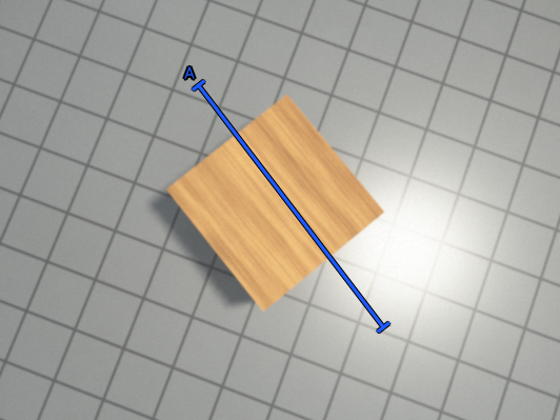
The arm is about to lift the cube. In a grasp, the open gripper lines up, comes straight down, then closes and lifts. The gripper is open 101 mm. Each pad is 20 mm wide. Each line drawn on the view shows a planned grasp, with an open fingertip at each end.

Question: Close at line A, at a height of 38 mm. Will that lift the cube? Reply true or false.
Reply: true
